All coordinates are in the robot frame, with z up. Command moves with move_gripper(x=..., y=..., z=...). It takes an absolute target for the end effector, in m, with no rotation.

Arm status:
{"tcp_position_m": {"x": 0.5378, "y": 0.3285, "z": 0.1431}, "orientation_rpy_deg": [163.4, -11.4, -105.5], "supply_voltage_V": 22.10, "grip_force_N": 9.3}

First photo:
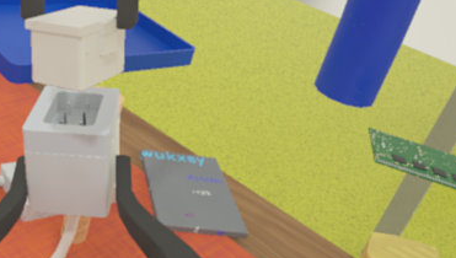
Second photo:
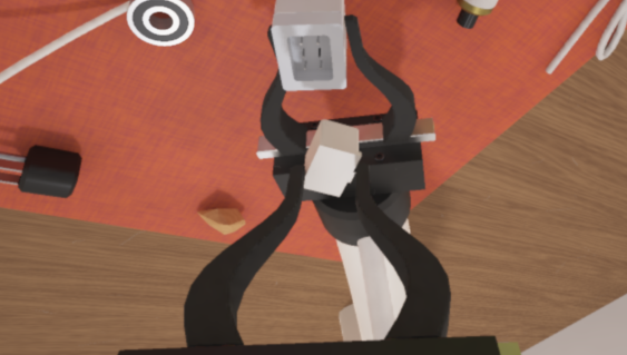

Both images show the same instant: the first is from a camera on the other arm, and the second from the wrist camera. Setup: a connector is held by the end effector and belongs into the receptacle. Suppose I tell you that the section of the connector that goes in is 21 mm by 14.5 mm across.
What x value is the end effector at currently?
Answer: 0.5378
